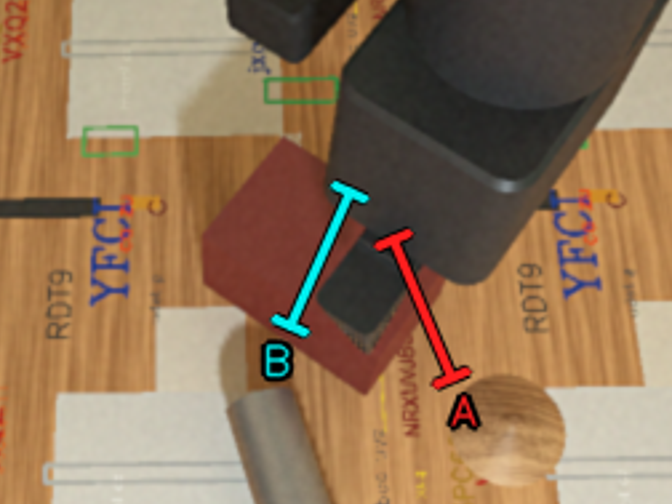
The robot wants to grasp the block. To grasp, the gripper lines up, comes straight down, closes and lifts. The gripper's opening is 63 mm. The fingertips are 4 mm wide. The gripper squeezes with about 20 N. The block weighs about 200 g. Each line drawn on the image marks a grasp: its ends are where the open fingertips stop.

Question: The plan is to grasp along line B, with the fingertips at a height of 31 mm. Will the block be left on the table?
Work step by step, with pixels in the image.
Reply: Open fingertips: (290, 326) and (349, 192)
Way in: clear.
The fingers overlap it by 19 mm from their tips.
Width at the pads: 56 mm
Once gripped, the pads press on it about 15° from head-on.
Weight: about 200 g
Center of mass: (324, 267), 3 mm horizontally from the middle of where it's gripped
The pads can hold that.
Answer: No.
